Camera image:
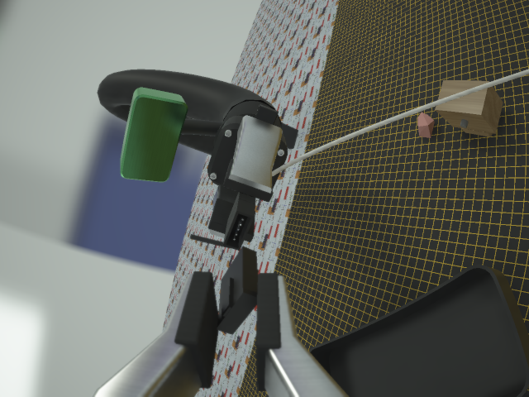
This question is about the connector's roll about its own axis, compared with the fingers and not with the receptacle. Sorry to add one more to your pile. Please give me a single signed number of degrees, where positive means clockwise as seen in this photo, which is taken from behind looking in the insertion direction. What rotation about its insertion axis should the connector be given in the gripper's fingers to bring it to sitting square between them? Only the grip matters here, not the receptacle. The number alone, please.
-29.1

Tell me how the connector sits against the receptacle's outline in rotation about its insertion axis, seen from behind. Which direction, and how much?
Clockwise, 8.1 degrees

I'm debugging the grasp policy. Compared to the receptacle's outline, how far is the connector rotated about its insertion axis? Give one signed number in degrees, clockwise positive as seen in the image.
8.1°

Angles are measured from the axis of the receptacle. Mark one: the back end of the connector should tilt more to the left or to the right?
left

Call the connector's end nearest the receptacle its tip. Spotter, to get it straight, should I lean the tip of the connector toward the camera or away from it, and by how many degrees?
Toward the camera, 2.6°

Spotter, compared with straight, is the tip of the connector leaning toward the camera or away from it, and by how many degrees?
Away from the camera, 2.6°

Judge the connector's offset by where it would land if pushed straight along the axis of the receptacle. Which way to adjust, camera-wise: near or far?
Far.

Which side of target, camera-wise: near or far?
Near.

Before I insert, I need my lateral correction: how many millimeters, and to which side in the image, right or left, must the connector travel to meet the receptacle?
1.7 mm, left

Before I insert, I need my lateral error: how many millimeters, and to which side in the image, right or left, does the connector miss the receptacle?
1.7 mm, right

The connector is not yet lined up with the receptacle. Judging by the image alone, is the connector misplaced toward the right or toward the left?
Toward the right
